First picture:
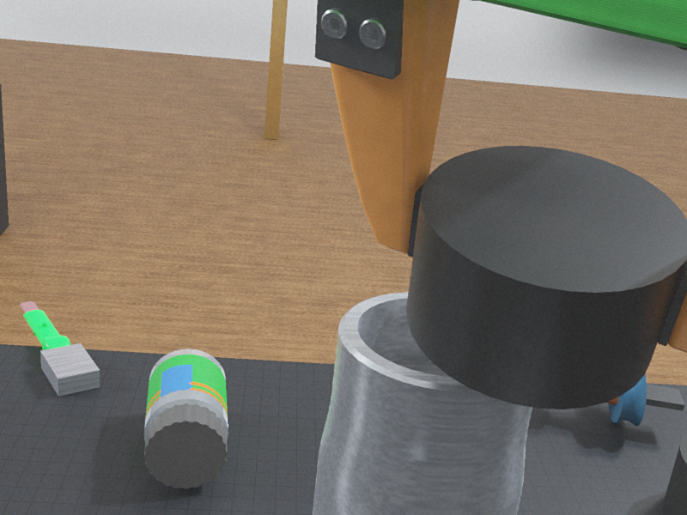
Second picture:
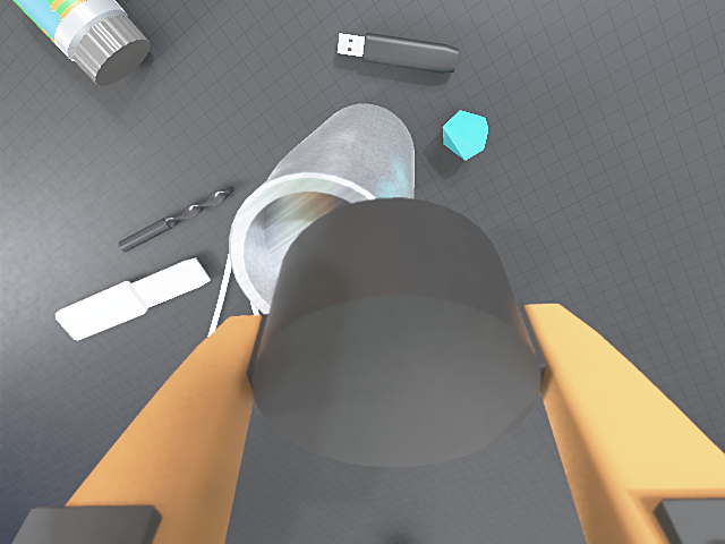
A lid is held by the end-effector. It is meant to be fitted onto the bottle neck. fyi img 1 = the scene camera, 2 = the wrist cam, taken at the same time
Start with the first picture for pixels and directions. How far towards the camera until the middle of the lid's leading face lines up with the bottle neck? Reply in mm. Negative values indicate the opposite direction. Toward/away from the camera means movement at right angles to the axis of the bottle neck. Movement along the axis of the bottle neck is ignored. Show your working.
The first picture: leading end at (527, 322), bottle neck at (440, 334)
The second picture: leading end at (389, 294), bottle neck at (315, 263)
Let g be the gap along the axis, d the offset away from the first picture's camera, and s the offset to the right in the first picture
s ≈ 18.8 mm
In the first picture it looks 5.7 mm out along the axis: 0.89 g + 0.45 d - 0.02 s = 5.7
In the second picture it looks -0.7 mm out along the axis: 0.49 g - 0.65 d - 0.59 s = -0.7
Solving: g = 10.8 mm, d = -7.8 mm
Answer: -7.8
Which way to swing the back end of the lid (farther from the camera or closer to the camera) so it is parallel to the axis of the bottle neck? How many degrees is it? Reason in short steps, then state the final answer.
If it were straight, the lid would be seen about 65° from end-on
It's seen about 52° from end-on
Its back end leans 65 - 52 = 13° closer to the camera, so its leading end points farther from the camera
Answer: farther, 13°
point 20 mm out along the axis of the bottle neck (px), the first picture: (452, 256)
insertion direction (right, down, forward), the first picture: [-0.10, 0.92, 0.38]
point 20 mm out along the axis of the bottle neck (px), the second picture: (298, 303)
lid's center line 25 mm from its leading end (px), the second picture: (393, 379)
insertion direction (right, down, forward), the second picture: [0.11, -0.46, 0.88]
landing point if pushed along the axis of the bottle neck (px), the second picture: (391, 273)
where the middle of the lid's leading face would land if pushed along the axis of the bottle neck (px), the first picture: (518, 364)
